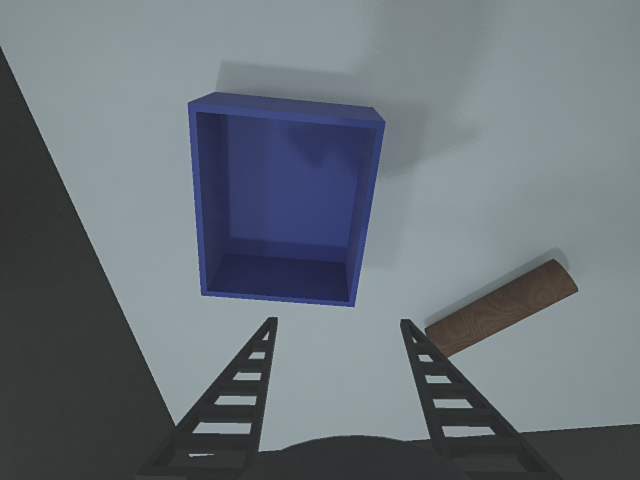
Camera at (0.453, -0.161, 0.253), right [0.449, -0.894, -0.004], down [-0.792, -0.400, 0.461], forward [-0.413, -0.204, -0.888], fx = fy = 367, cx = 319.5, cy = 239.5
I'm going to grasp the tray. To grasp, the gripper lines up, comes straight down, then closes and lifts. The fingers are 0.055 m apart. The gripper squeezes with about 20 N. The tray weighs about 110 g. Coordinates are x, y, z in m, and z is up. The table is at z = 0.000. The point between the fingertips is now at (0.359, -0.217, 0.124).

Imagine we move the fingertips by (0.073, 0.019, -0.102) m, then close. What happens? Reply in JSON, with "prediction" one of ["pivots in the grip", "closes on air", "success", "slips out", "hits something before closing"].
{"prediction": "hits something before closing"}

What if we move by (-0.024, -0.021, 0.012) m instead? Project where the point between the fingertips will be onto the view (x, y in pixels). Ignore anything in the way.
(356, 391)

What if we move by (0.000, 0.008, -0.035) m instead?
(323, 273)

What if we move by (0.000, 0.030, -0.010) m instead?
(279, 283)

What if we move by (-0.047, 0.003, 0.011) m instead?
(288, 404)
